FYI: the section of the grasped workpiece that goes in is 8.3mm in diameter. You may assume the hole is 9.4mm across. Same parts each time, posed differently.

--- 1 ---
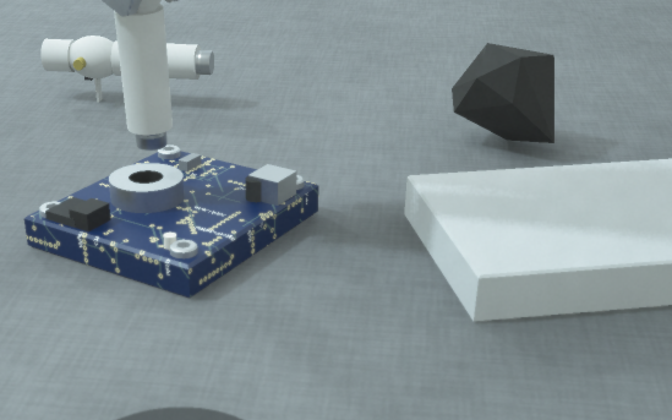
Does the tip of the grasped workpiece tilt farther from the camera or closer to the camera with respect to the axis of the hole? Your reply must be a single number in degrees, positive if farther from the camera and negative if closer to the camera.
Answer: 2
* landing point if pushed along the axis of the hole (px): (154, 176)

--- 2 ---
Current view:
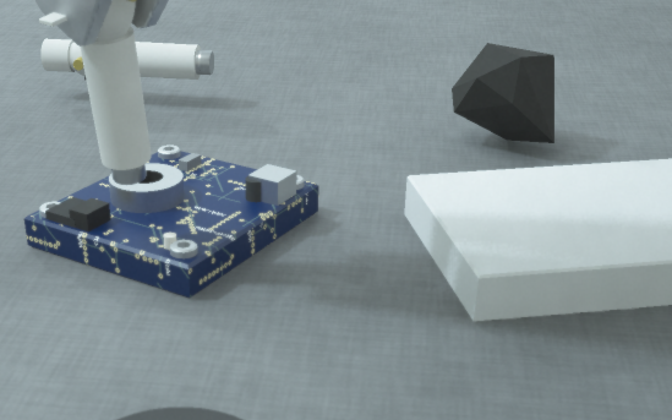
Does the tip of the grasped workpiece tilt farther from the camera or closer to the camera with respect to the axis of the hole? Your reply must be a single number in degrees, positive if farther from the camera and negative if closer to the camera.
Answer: 6
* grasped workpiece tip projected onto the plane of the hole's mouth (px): (133, 219)

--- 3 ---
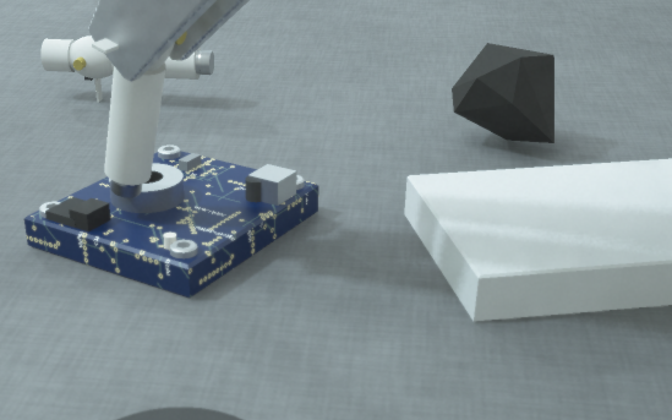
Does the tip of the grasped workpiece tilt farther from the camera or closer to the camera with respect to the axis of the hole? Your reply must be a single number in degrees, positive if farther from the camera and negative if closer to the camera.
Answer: 10
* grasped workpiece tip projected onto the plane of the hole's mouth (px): (126, 193)

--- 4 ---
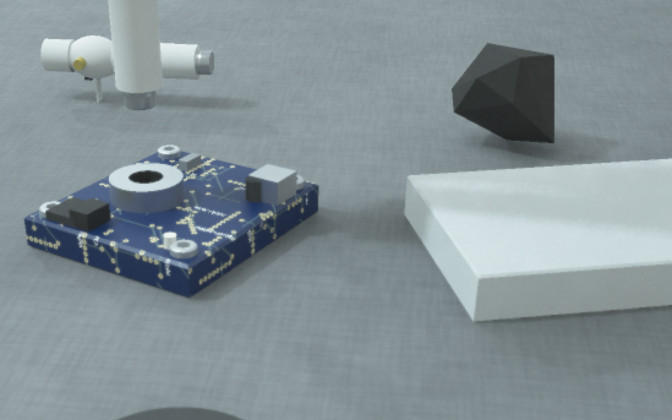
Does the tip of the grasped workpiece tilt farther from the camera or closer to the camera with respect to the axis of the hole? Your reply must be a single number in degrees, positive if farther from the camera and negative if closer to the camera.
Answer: 0
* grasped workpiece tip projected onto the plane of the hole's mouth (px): (146, 176)

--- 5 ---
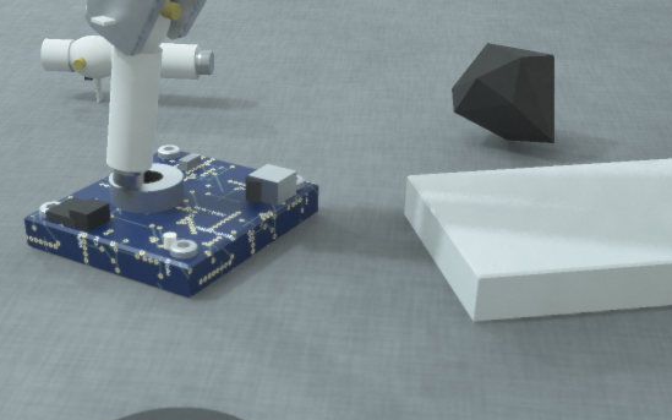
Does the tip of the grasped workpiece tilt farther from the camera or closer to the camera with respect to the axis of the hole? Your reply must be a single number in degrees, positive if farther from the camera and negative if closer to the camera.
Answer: 0
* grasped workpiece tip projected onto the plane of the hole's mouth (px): (128, 185)

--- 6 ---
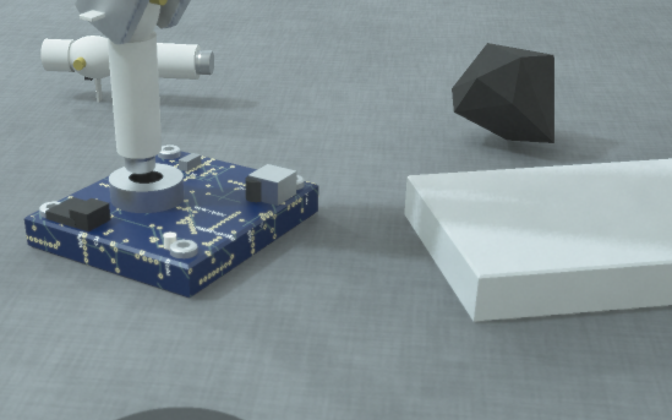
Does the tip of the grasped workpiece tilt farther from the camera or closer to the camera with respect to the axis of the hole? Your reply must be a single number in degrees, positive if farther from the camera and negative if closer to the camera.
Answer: 3
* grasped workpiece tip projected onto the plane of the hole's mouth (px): (141, 177)

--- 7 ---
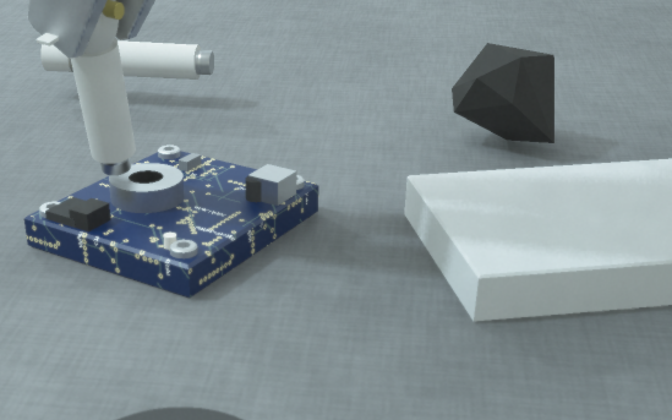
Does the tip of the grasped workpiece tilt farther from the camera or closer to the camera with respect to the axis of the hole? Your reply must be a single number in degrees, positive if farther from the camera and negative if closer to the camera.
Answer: 11
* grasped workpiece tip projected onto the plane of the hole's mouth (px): (117, 174)

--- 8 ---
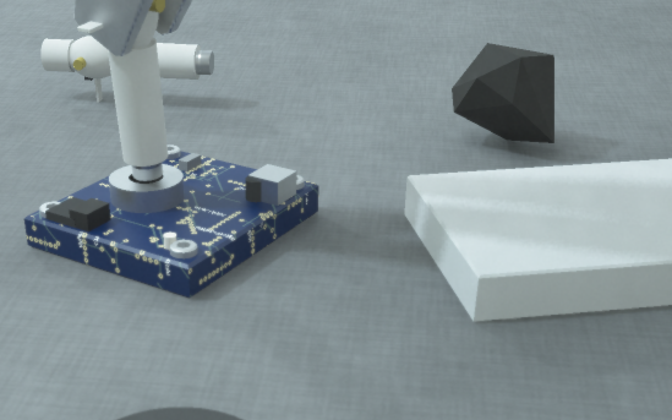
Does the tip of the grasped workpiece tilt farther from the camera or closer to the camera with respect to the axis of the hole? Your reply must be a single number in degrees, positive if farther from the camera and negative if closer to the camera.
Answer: 3
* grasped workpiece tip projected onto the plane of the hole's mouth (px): (148, 179)
